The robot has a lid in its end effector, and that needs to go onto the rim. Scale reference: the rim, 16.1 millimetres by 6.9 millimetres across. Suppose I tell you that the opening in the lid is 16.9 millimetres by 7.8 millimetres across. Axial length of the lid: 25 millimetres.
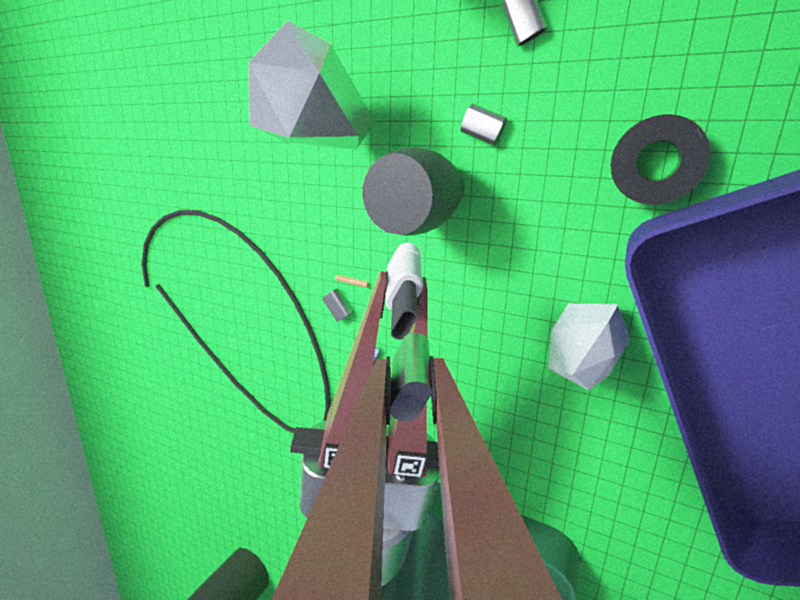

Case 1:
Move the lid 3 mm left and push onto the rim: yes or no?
No. Turn the lid 4° clockwise, as seen from its rear end. Then make that move, and push it straight on.
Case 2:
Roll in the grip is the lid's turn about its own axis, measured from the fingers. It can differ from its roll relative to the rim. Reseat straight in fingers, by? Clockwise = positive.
-24°
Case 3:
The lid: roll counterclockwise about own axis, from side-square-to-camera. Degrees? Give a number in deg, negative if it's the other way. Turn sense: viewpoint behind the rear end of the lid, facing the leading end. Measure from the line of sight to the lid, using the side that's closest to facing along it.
-23
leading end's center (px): (410, 352)
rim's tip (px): (403, 325)
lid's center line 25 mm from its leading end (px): (410, 402)
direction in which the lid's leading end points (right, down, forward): [0.02, -0.55, 0.83]
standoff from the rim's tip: 18 mm
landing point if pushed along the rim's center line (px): (410, 324)
